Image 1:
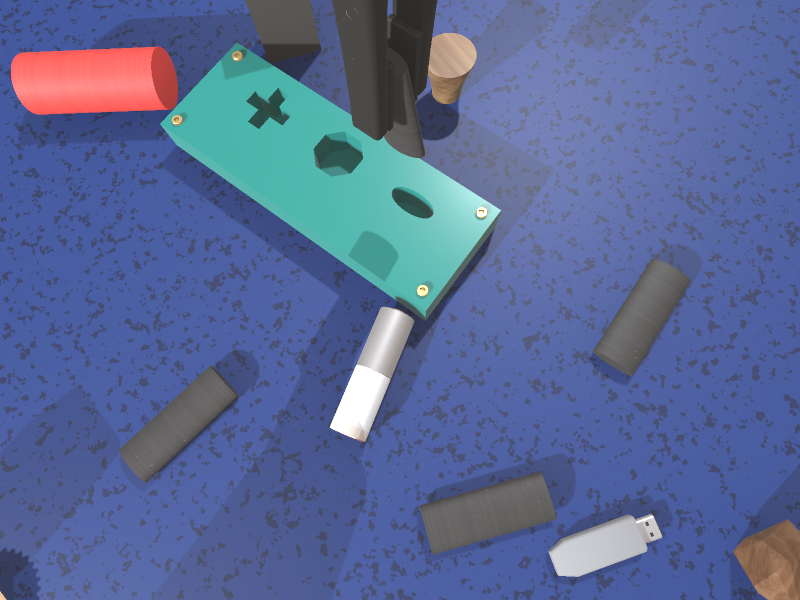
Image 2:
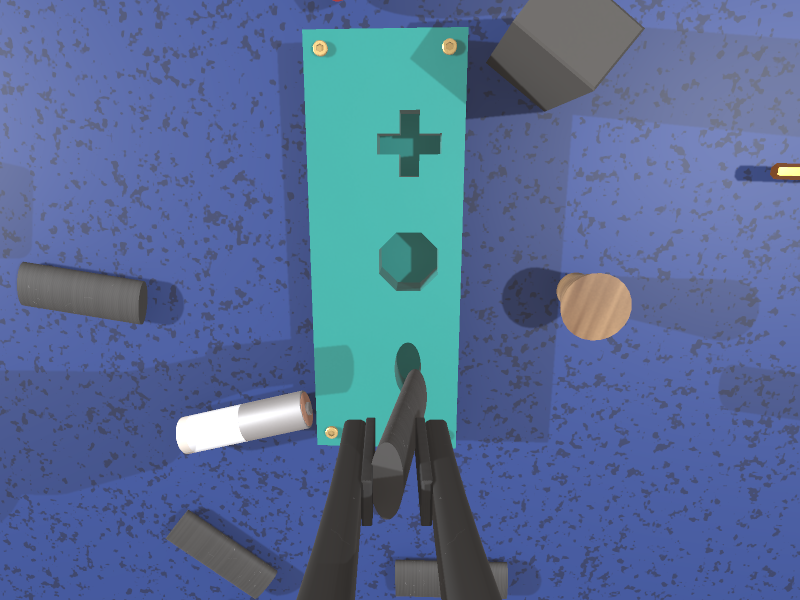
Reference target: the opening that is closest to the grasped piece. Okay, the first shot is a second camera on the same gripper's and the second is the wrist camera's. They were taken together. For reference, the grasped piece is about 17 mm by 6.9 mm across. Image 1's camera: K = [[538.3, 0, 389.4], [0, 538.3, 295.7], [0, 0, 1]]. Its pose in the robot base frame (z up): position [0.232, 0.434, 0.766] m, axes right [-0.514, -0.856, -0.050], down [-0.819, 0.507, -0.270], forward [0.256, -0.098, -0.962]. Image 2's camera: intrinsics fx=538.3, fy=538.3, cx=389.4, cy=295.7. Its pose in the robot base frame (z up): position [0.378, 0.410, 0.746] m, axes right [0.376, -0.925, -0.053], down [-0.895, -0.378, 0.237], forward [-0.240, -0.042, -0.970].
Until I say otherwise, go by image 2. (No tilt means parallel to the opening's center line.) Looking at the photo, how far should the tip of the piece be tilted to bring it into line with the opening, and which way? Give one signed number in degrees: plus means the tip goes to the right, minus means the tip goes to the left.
-7°
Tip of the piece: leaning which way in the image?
Right
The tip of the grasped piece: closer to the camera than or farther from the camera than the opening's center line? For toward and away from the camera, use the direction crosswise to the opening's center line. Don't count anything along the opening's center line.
Closer
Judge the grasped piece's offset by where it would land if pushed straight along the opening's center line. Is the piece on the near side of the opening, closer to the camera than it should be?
Yes
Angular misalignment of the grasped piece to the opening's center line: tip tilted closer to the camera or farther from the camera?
Farther
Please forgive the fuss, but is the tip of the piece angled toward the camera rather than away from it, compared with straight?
No
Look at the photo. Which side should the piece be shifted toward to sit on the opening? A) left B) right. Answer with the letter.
A
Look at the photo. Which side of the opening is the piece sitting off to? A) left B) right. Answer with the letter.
B
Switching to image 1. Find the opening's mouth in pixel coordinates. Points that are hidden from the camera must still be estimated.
(412, 202)
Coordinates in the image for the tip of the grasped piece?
(404, 143)
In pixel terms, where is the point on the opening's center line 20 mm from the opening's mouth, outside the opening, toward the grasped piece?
(412, 178)
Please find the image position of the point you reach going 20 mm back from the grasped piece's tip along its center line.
(395, 111)
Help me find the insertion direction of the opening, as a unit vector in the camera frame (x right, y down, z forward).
[0.05, 0.27, 0.96]
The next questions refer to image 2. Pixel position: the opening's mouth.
(407, 368)
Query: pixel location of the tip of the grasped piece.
(414, 397)
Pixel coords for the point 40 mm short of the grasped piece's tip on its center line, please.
(391, 467)
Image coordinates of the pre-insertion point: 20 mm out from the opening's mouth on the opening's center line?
(406, 392)
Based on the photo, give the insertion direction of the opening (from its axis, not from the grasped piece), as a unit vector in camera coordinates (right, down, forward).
[0.05, -0.24, 0.97]
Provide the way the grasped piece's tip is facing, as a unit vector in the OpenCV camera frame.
[0.17, -0.19, 0.97]
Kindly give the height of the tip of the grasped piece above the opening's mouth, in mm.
35.0 mm
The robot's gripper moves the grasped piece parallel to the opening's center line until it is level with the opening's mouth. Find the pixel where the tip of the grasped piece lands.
(415, 355)
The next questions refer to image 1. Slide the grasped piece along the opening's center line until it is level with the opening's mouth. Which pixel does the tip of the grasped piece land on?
(406, 190)
